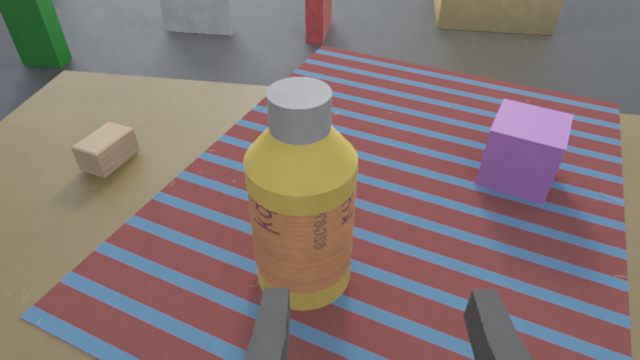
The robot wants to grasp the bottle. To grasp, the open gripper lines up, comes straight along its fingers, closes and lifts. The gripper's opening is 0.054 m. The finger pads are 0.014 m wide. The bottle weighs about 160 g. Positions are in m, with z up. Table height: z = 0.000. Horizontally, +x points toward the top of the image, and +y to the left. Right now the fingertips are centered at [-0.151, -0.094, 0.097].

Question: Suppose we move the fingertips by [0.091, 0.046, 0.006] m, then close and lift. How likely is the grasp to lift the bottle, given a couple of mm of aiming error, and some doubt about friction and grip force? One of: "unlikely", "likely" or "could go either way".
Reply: unlikely

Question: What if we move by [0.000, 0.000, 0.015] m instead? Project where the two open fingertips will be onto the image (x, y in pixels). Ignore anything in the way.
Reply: [288, 269] and [478, 271]
